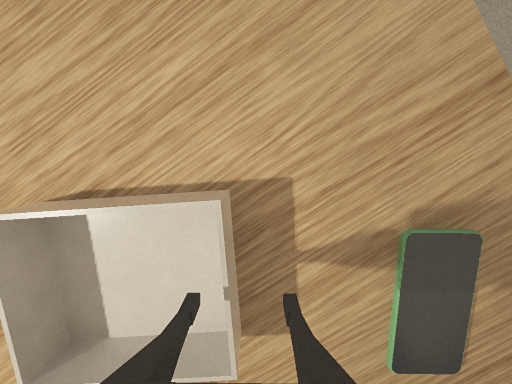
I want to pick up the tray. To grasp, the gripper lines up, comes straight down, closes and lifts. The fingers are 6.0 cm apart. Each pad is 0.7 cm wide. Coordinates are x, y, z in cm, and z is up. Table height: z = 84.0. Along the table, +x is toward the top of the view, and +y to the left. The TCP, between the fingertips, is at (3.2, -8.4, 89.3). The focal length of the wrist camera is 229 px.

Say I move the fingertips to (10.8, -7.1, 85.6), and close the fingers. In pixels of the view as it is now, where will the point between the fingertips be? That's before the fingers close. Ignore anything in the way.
(228, 188)

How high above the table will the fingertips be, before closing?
1.6 cm

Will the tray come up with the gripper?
No

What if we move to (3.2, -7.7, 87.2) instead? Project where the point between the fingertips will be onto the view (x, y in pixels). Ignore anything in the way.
(235, 283)

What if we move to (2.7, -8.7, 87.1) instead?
(247, 288)

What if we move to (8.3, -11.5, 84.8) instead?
(279, 215)

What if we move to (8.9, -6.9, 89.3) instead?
(219, 223)

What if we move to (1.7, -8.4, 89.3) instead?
(242, 317)

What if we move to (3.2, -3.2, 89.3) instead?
(170, 298)

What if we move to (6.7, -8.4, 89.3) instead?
(241, 253)
